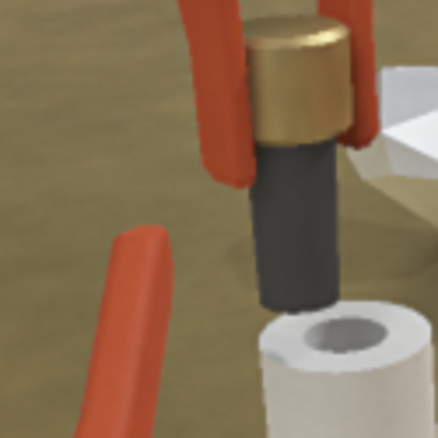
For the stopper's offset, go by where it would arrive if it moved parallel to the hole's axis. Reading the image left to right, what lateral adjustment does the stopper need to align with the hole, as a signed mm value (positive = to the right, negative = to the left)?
+6 mm
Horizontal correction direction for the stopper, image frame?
right
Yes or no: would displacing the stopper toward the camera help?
No
